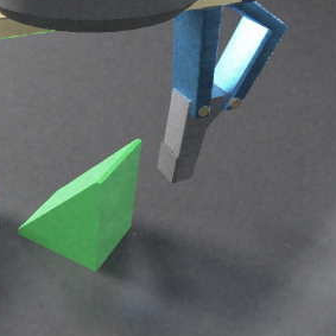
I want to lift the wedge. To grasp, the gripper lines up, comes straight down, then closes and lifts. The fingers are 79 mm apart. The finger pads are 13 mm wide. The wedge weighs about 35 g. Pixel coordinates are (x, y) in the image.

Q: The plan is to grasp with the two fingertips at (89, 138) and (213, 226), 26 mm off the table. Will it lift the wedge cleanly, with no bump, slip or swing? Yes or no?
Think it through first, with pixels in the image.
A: Way in: clear.
The fingers overlap it by 23 mm from their tips.
They meet a corner or a slope.
That's too steep for friction to hold.
Answer: No
